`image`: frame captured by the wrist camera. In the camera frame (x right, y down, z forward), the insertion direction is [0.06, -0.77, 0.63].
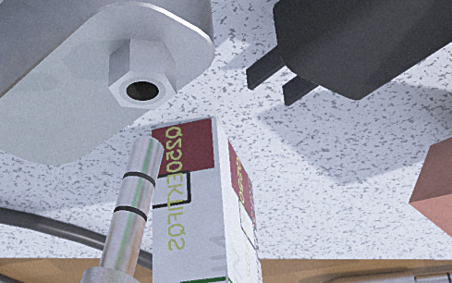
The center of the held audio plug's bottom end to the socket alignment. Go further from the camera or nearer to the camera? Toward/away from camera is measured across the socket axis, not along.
Nearer
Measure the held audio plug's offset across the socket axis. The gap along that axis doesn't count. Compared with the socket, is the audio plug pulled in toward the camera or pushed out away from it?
Pushed out
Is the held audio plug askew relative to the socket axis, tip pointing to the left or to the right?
Right
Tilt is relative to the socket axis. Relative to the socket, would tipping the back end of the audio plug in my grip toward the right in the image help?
Yes
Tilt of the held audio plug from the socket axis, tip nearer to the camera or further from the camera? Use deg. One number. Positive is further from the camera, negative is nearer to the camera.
1.3
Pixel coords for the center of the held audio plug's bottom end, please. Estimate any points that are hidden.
(149, 142)
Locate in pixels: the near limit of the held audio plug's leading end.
(149, 136)
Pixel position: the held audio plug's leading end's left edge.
(138, 140)
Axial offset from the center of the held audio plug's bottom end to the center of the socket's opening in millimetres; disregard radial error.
9.2 mm
